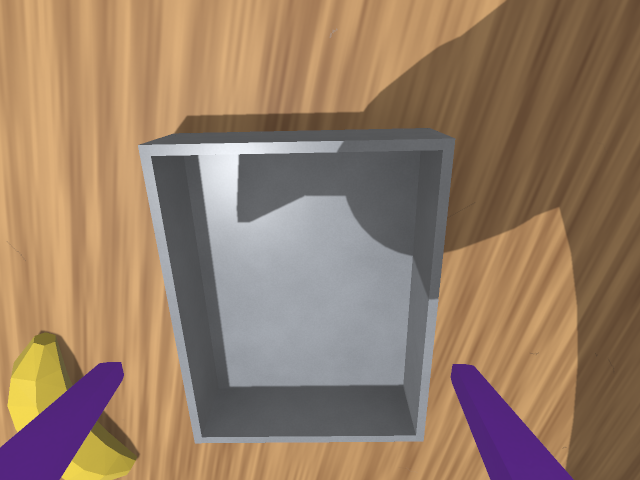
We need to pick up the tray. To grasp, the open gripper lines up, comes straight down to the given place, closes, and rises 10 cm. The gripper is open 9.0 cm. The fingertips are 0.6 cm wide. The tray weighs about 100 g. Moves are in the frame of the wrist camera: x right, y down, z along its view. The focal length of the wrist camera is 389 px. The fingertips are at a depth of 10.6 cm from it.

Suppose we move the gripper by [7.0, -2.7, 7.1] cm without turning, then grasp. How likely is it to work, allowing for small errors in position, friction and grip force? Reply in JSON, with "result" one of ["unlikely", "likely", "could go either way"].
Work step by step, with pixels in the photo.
Open fingertips: [353, 257] and [551, 258]
Their height above the table: 1.6 cm
Way in: clear.
The fingers overlap it by 2.0 cm from their tips.
Width at the pads: 0.3 cm
Once gripped, the pads press on it head-on.
Weight: about 100 g
Center of mass: [305, 288], 5.7 cm horizontally from the middle of where it's gripped
The pads can hold that.
Answer: {"result": "likely"}
